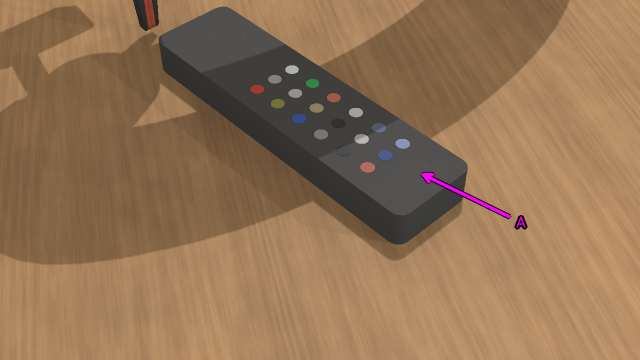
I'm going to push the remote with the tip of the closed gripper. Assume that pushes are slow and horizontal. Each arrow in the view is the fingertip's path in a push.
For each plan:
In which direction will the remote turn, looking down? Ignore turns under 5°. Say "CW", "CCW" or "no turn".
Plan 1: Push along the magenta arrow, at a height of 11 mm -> no turn
